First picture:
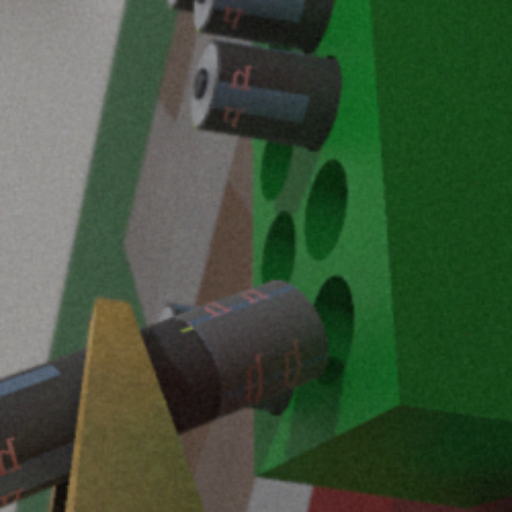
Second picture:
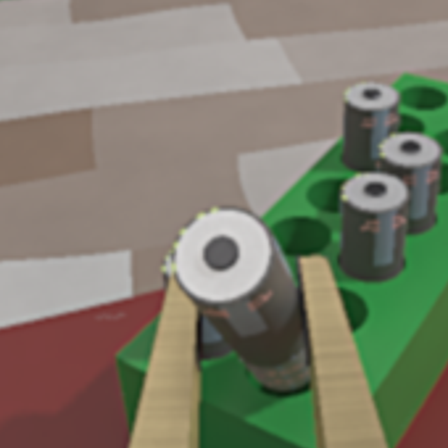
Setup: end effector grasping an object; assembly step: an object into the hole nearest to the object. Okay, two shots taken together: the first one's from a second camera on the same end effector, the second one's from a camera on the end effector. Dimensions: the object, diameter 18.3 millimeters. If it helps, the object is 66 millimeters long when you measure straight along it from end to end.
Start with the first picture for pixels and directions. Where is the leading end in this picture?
(292, 329)
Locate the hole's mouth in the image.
(330, 329)
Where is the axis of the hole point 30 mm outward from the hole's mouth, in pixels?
(165, 303)
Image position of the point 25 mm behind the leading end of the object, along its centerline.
(175, 374)
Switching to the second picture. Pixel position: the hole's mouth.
(285, 367)
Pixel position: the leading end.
(285, 353)
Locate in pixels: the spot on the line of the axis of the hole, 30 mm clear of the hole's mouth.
(284, 276)
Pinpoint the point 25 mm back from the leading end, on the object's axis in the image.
(266, 323)
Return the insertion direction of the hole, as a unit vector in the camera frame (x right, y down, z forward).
[0.10, 0.87, 0.48]
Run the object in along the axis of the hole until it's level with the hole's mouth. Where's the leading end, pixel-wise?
(285, 373)
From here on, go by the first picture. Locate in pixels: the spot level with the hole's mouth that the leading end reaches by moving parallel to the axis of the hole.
(333, 336)
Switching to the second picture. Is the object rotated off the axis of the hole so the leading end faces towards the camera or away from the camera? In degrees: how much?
29° away
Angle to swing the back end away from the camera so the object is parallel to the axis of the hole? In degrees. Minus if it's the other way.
+29
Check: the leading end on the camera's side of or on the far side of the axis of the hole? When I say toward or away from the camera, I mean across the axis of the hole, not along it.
camera's side
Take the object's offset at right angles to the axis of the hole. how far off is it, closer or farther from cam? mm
closer, 2.0 mm
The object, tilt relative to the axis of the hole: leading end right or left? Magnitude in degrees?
9° right
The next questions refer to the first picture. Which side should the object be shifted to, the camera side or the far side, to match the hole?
The far side, 1.7 mm.
